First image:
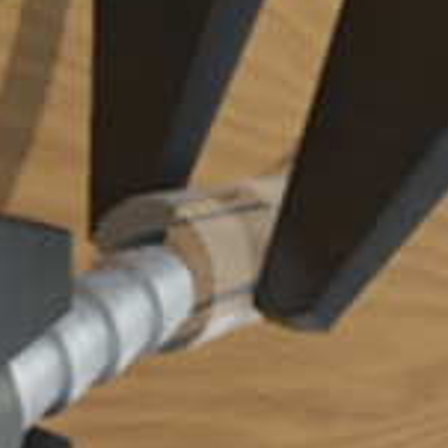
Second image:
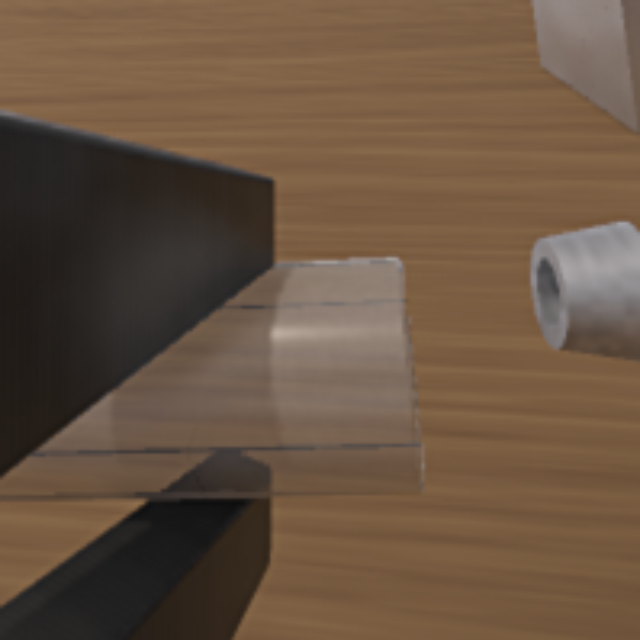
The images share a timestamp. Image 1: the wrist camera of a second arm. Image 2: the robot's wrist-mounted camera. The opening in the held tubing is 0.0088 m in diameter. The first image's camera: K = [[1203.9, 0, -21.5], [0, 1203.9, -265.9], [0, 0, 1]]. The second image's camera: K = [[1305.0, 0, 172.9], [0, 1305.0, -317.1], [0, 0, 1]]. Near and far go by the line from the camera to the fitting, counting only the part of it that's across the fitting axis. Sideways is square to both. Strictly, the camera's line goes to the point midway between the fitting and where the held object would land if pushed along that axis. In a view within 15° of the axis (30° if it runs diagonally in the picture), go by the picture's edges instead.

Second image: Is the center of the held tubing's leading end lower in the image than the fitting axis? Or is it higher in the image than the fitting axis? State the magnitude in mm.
Lower, 4.4 mm

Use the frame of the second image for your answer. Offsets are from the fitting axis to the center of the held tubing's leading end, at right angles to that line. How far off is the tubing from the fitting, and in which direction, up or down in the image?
4.4 mm down

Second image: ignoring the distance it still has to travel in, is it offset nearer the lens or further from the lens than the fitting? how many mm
further from the lens, 6.4 mm

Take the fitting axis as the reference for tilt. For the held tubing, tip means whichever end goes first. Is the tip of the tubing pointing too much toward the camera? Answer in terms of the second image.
Yes

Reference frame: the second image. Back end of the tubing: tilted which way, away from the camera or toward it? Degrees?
Away from the camera, 14.6°

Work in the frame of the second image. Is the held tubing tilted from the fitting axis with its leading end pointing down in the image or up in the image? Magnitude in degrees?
Up, 0.3°
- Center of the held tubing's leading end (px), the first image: (150, 274)
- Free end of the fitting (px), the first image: (162, 284)
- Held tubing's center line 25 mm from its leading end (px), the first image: (253, 246)
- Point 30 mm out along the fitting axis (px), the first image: (323, 190)
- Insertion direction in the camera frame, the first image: [-0.68, 0.00, -0.73]
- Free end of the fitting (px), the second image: (548, 293)
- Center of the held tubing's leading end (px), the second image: (413, 371)
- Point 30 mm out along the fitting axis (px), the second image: (86, 306)
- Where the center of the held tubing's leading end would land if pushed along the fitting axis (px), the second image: (527, 367)
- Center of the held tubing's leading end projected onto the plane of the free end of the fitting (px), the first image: (100, 302)
